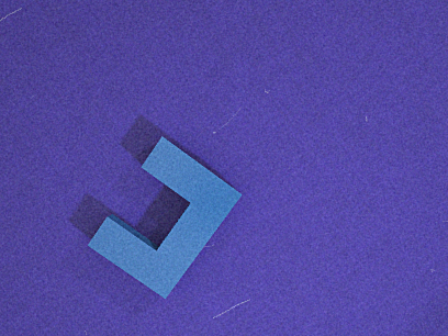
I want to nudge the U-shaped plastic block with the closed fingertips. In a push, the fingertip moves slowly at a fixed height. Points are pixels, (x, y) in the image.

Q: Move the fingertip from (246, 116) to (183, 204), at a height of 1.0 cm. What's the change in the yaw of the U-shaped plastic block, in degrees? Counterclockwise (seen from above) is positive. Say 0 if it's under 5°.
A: 0
